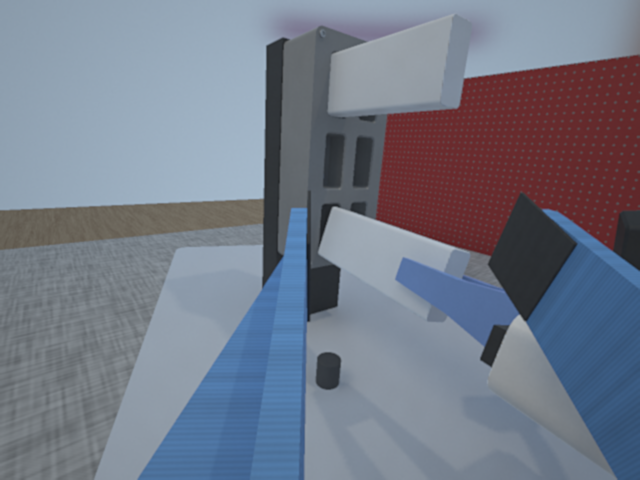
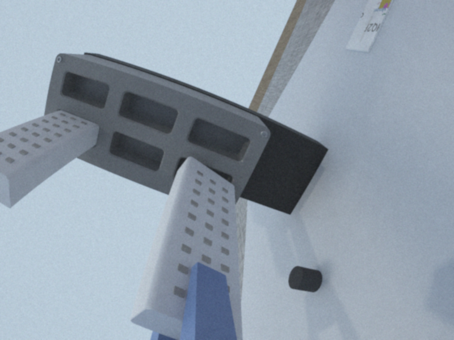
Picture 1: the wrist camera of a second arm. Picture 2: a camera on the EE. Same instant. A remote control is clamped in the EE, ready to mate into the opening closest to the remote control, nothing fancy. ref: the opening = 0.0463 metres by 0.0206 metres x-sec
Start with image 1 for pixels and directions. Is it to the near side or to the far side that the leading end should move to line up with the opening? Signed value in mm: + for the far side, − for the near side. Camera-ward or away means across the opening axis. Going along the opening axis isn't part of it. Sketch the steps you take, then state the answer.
Image 1: leading end at (333, 232), opening at (329, 229)
Image 2: leading end at (206, 179), opening at (203, 178)
Let g be the gap along the axis, d the offset away from image 1's camera, and s the offset downward in image 1
s ≈ 1.8 mm
In image 1 it looks 4.2 mm out along the axis: 0.65 g + 0.76 d = 4.2
In image 2 it looks 1.0 mm out along the axis: 0.42 g - 0.76 d + 0.5 s = 1.0
Solving: g = 4.0 mm, d = 2.1 mm
Answer: -2.1
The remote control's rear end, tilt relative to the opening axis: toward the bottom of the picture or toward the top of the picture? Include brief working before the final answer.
Leading end at (333, 232)
50 mm back along its center line: (368, 249)
If it were straight, that would be at (372, 247)
The difference has a component of 3.2 px toward the bottom of the picture
At about 1.28 px/mm, that's 3.2 / 1.28 = 2.5 mm
Its rear end leans asin(2.5 / 50) = 3° that way, so its leading end points toward the top of the picture
Answer: down
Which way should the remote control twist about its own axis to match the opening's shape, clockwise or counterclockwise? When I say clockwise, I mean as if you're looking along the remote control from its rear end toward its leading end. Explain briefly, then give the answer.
Across its leading end, its midline runs from (325, 256) to (341, 208)
Matched to the opening, that would run from (331, 256) to (335, 207)
So it's rolled about 15° clockwise
Answer: counterclockwise
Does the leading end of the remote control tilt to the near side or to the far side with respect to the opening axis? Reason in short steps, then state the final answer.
If it were straight, the remote control would be seen about 41° from end-on
It's seen about 37° from end-on
Its rear end leans 41 - 37 = 4° to the near side, so its leading end points to the far side
Answer: far side
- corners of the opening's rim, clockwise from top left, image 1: (322, 204), (340, 203), (336, 251), (319, 254)
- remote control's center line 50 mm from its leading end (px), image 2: (200, 220)
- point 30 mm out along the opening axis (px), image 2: (200, 195)
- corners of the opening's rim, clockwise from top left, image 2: (180, 156), (234, 177), (224, 197), (172, 178)
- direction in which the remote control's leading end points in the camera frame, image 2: [-0.01, -0.47, 0.88]
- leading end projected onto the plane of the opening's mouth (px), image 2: (206, 177)
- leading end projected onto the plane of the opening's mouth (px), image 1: (330, 231)
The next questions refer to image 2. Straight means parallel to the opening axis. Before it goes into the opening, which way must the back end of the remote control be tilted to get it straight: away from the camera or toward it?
The back end must be tilted 5° toward the camera.
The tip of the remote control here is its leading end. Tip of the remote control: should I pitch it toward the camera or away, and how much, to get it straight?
Away, 5°
